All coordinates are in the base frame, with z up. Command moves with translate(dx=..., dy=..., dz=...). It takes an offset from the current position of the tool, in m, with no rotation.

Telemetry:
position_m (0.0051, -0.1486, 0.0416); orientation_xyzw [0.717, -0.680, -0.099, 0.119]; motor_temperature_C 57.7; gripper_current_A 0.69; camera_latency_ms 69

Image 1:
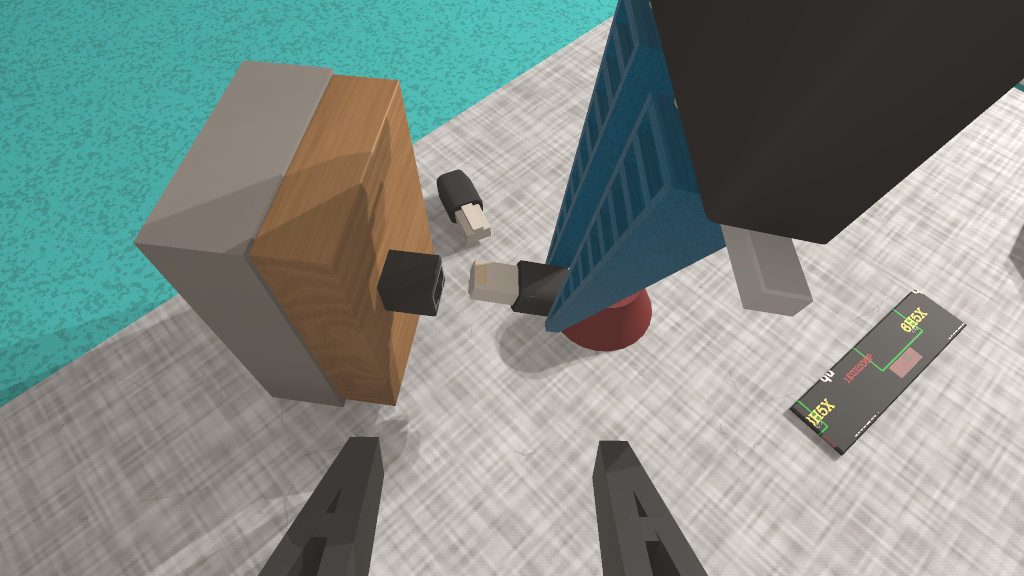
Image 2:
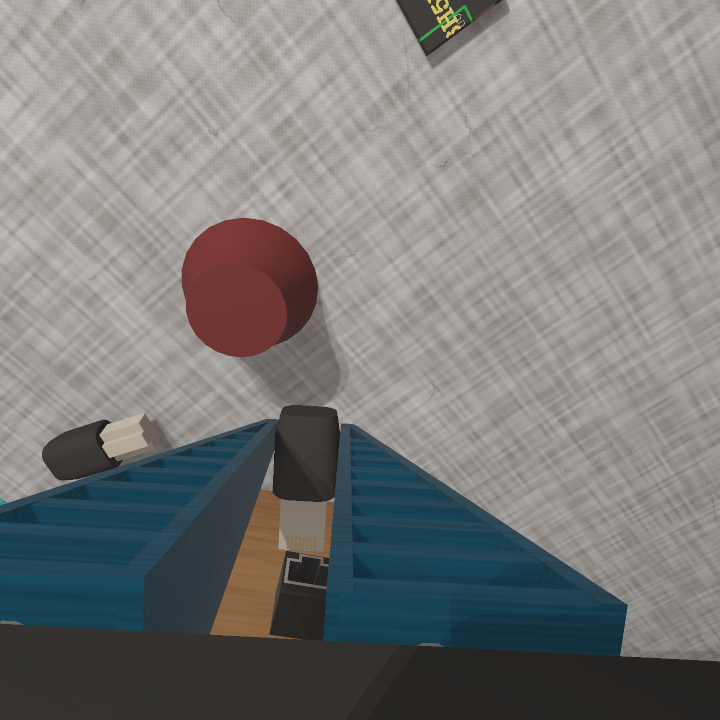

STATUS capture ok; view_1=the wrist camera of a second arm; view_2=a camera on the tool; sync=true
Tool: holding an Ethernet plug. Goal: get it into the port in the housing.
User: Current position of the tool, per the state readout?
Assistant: (0.0051, -0.1486, 0.0416)
